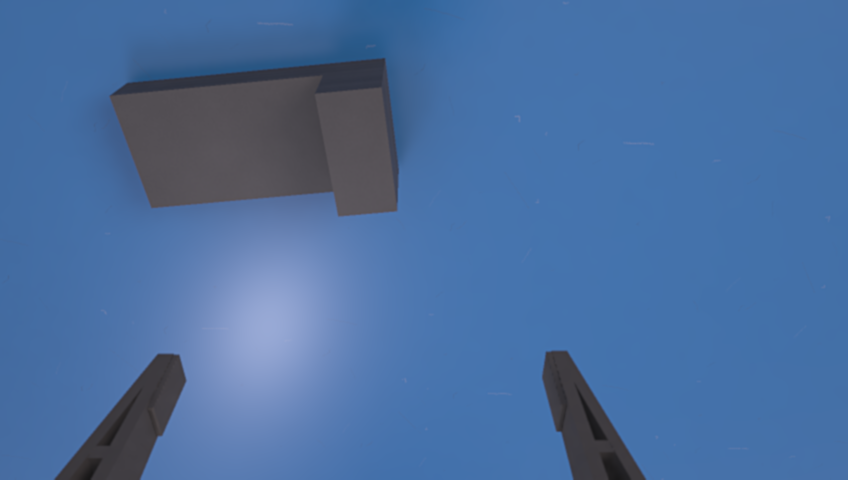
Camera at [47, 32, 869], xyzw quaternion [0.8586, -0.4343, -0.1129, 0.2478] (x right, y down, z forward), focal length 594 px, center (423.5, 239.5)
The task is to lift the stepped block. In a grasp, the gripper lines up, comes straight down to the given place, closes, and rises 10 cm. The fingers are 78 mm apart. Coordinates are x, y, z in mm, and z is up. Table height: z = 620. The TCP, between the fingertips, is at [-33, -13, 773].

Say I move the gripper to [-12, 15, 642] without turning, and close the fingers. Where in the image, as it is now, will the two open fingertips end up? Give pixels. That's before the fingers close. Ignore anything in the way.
[251, 53] and [459, 54]

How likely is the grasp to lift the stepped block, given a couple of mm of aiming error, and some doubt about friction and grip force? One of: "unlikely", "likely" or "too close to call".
unlikely
